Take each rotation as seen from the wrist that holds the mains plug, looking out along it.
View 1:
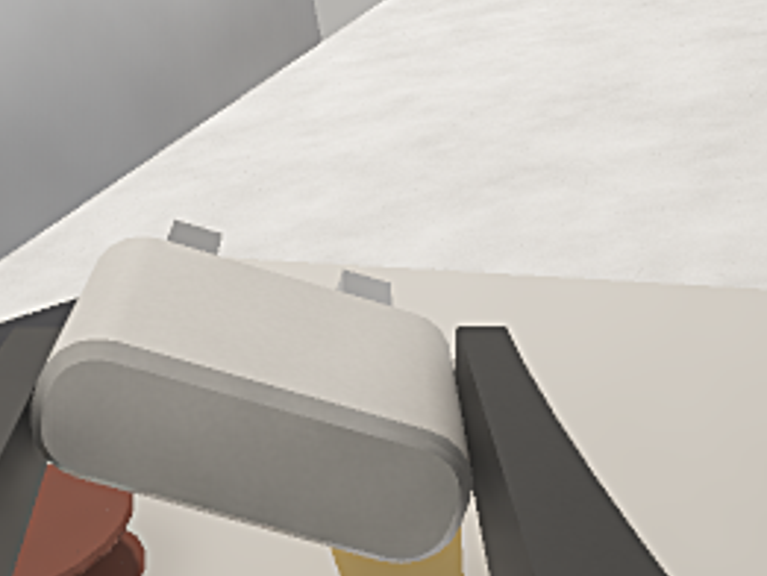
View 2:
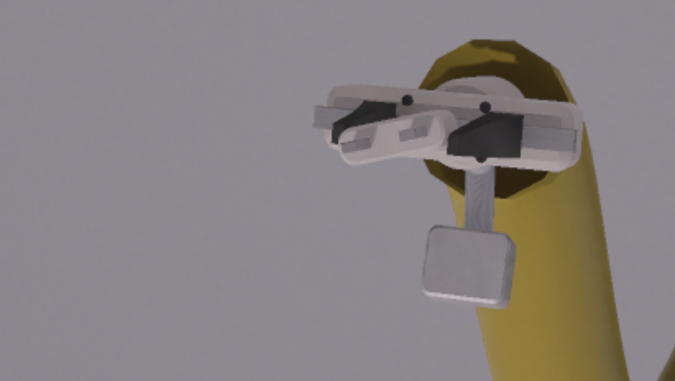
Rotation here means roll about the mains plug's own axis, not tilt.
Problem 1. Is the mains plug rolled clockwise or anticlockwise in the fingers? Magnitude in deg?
17° clockwise

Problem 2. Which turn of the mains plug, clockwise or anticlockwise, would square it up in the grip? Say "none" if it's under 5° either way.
Anticlockwise
